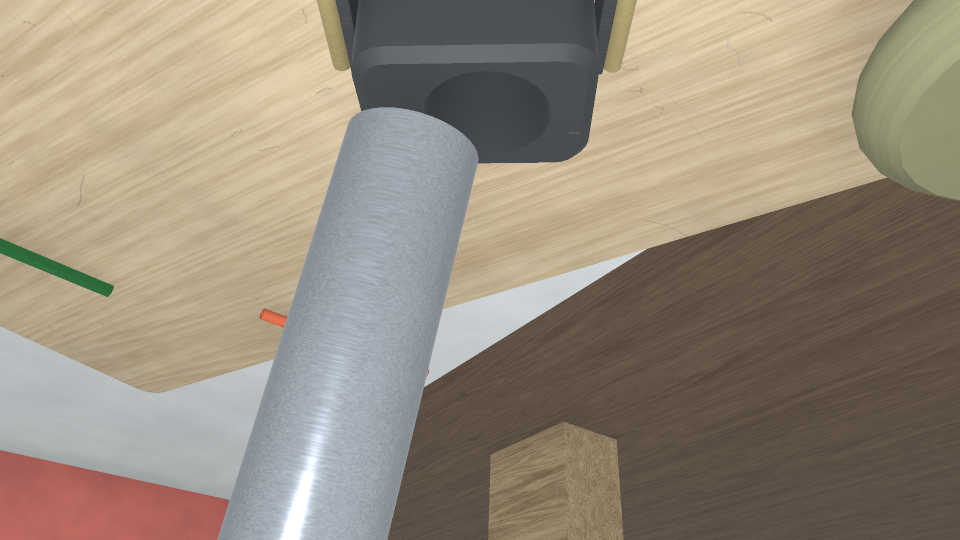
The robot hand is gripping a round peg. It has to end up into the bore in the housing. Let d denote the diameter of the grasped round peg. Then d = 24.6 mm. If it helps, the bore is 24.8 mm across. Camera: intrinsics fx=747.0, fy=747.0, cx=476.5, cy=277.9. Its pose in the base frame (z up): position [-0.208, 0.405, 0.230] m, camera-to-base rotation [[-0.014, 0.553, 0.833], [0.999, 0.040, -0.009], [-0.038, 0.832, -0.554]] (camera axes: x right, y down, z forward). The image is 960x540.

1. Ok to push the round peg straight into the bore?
Not yet. Swing the round peg's back end 11° right and 7° toward the camera, pivoting on its leading end. Move the round peg 13.7 mm right and 3.2 mm away from the camera. Then push it straight in.

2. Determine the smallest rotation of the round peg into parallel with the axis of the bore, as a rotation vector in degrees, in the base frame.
[-11, -7, 2]

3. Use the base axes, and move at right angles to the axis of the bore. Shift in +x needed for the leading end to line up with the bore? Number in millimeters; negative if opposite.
3.8

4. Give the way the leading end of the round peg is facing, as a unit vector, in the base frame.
[-0.23, 0.17, -0.96]
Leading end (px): (412, 146)
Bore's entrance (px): (486, 115)
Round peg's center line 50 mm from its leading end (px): (338, 414)
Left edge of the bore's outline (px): (422, 112)
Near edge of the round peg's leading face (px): (409, 109)
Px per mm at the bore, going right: 5.1
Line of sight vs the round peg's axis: 62°
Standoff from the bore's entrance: 10.5 mm
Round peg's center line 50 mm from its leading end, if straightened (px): (396, 412)
